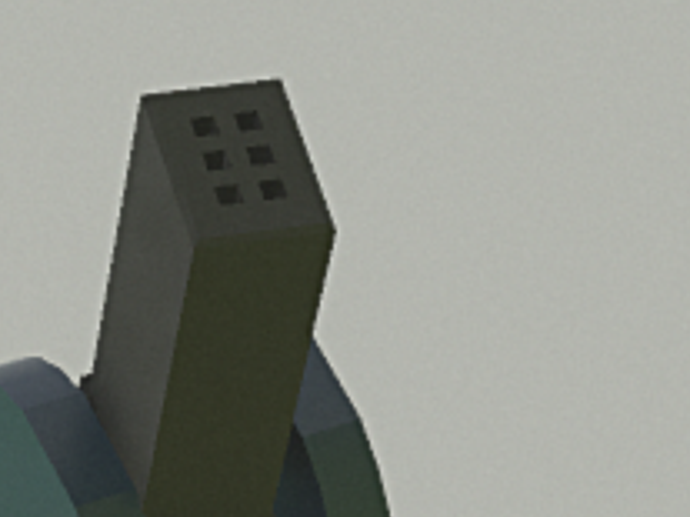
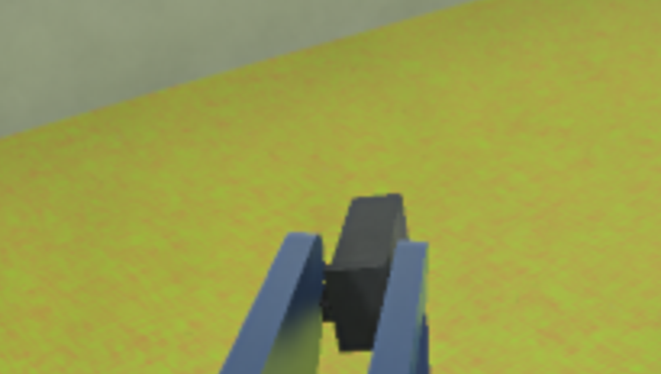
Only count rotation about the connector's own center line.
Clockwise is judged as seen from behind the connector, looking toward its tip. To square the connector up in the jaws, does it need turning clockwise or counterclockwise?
clockwise
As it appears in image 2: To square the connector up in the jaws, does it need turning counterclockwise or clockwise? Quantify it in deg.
clockwise, 11°
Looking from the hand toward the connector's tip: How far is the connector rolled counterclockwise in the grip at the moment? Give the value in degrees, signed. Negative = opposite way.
11
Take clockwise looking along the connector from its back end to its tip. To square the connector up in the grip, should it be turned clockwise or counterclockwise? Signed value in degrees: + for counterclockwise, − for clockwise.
-11
